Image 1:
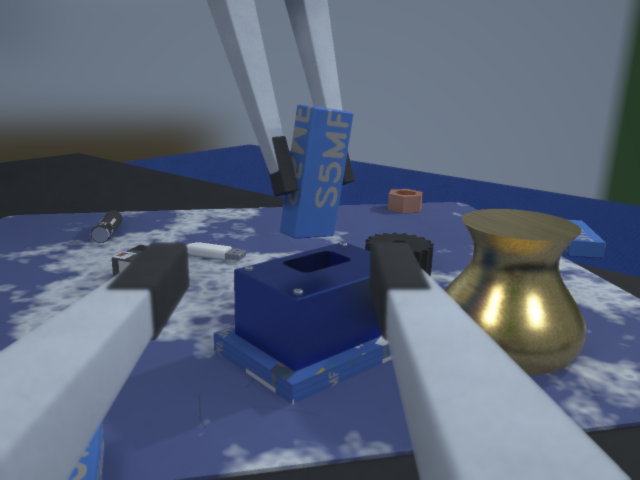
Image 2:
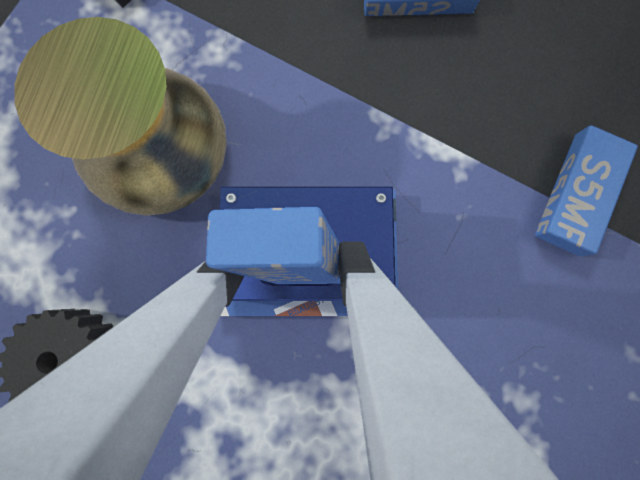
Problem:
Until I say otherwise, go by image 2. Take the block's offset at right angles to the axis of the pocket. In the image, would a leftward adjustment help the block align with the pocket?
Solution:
Yes
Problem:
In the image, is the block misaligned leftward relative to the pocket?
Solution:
No
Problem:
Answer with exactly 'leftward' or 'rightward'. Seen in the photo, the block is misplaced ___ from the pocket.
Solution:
rightward
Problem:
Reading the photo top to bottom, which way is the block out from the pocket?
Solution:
Toward the bottom
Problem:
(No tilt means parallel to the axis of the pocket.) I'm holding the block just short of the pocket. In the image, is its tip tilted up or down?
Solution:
Down
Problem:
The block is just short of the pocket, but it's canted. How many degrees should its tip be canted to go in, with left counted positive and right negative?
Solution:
+7.9°
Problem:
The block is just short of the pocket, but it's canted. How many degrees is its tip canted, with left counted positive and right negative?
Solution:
-7.9°
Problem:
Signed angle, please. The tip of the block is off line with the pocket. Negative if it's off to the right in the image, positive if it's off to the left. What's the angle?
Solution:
-7.9°
